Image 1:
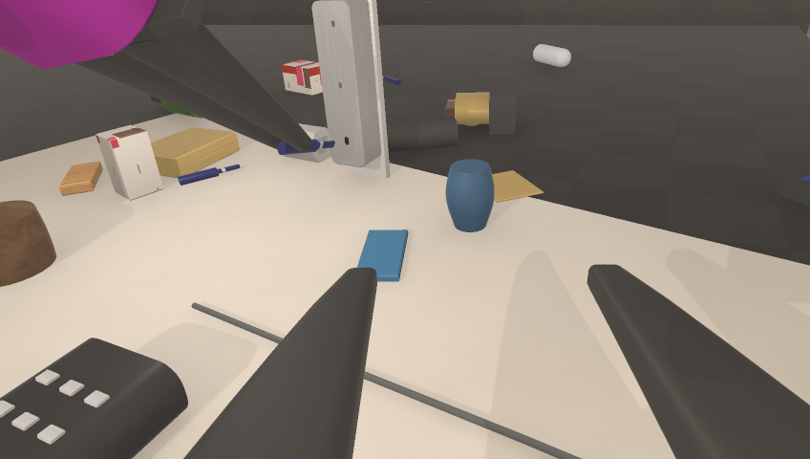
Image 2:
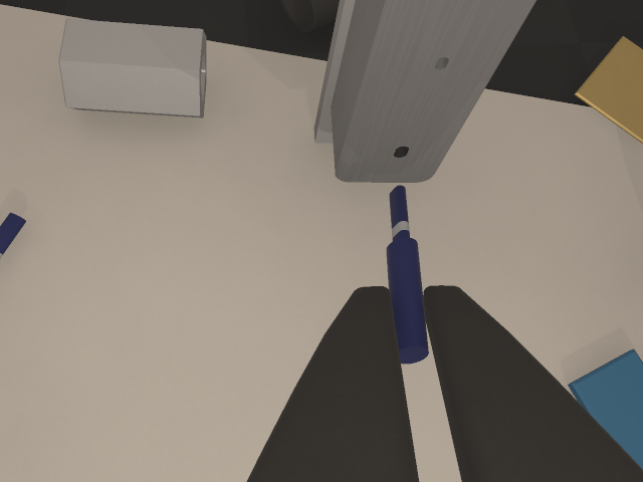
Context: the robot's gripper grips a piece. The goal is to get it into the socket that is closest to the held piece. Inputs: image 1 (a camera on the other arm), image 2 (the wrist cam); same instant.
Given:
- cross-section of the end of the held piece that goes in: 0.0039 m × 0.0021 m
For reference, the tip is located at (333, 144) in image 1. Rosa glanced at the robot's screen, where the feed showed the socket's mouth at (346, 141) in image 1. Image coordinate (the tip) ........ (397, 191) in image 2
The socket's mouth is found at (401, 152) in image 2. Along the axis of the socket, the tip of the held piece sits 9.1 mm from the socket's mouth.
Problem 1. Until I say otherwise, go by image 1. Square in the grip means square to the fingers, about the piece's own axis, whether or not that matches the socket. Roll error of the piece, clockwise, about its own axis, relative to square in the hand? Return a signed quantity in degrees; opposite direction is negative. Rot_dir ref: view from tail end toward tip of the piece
31
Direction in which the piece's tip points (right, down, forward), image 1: [0.56, -0.19, 0.81]
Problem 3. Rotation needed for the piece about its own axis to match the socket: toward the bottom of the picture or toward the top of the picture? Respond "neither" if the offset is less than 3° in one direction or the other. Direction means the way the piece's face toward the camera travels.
Up
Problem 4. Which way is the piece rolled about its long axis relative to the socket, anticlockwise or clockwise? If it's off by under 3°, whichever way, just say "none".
Clockwise
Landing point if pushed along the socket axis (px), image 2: (392, 149)
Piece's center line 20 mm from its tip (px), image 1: (304, 146)
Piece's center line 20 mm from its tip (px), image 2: (404, 278)
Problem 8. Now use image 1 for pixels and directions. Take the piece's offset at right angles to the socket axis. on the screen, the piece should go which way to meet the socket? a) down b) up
a
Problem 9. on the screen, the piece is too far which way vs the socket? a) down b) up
b
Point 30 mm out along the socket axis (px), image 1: (310, 160)
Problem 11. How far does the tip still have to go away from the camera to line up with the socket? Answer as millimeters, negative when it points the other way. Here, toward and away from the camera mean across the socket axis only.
-1.2
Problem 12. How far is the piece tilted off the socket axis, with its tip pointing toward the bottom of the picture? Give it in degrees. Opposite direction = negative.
15
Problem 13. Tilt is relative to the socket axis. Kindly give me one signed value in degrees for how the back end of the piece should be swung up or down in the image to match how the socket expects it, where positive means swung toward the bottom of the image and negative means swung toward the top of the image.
+15°
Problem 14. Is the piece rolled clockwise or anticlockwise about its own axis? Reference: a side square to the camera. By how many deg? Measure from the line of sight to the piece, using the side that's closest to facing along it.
Can't tell exactly from this view: probably between 57° clockwise and 17° clockwise. I'd look again from closer, or from another side.
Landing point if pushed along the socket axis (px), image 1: (343, 138)
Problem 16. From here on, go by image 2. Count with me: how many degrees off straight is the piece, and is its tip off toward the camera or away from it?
15 degrees, away from the camera.
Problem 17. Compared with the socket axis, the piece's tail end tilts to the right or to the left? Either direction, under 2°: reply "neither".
neither
